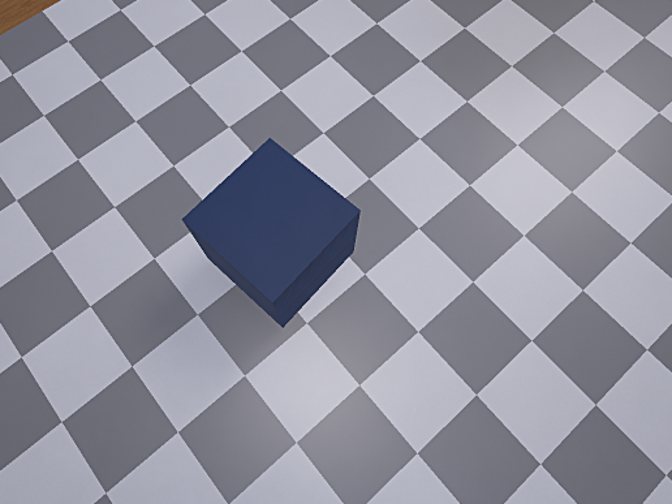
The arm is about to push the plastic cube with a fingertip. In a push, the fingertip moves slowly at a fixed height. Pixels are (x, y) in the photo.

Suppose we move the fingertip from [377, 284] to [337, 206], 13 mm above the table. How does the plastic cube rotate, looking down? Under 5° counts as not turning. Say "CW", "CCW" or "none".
CCW
